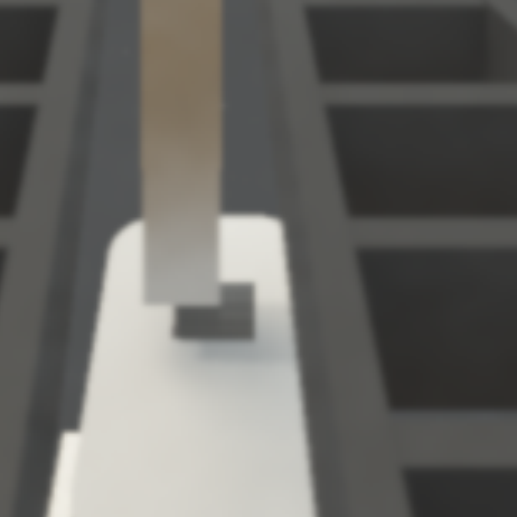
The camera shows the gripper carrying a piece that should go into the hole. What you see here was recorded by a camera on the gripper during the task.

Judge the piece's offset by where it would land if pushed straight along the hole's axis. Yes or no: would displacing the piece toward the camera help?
No

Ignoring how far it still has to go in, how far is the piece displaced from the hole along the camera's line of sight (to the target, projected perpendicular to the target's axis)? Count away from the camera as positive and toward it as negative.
-2.8 mm

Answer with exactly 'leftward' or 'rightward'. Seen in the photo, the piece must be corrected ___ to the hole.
rightward

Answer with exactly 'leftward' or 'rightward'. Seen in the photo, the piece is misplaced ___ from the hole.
leftward

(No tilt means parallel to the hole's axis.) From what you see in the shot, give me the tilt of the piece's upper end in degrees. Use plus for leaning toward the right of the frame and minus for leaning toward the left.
2°

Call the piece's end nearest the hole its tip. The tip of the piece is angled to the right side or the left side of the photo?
It is angled to the left side.

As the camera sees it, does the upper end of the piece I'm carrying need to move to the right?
No
